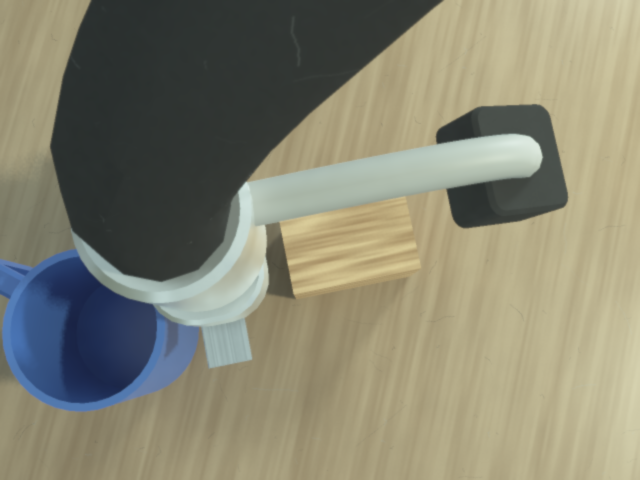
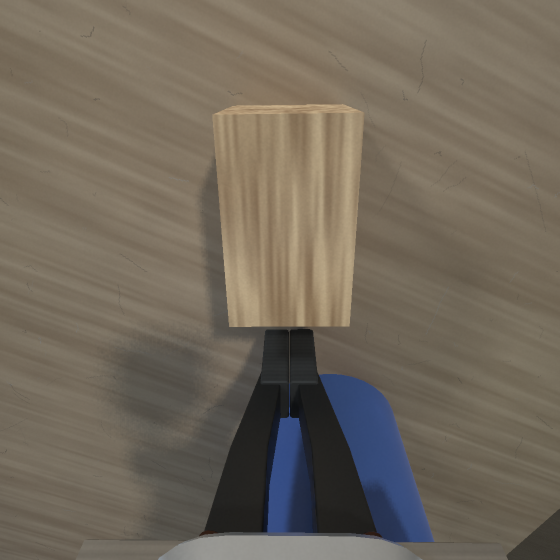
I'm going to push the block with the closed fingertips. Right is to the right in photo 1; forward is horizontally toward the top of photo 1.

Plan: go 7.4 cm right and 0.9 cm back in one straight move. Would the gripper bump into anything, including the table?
Yes.
